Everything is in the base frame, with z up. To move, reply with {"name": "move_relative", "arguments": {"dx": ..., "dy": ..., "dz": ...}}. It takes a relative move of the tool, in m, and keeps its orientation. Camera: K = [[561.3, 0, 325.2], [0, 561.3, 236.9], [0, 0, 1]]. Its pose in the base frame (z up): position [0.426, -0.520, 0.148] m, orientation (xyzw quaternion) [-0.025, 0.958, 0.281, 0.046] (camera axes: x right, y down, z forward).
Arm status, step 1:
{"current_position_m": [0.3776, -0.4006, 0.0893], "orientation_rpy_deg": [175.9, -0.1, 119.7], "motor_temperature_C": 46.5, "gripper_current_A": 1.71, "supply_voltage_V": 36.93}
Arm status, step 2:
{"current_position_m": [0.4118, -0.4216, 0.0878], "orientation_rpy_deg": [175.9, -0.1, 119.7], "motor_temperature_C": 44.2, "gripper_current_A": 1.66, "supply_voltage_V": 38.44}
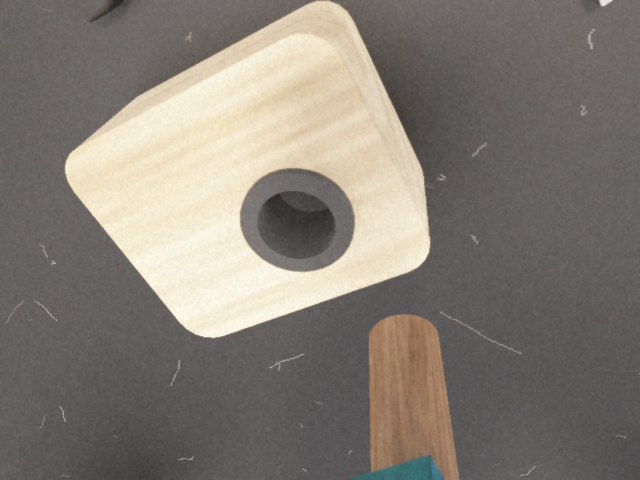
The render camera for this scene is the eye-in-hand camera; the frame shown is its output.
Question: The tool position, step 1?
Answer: [0.3776, -0.4006, 0.0893]
